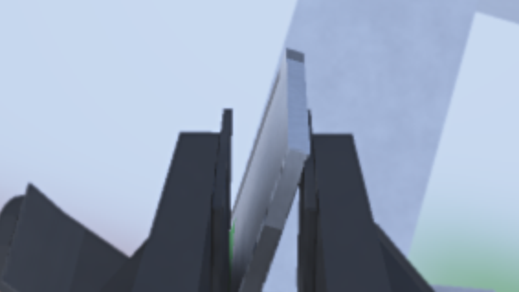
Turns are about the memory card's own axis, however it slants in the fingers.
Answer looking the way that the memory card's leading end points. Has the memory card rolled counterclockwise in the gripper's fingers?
No
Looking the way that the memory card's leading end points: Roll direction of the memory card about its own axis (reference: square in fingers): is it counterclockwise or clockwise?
Clockwise
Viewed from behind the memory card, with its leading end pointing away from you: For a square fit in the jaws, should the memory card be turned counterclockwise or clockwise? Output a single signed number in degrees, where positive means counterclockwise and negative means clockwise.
17
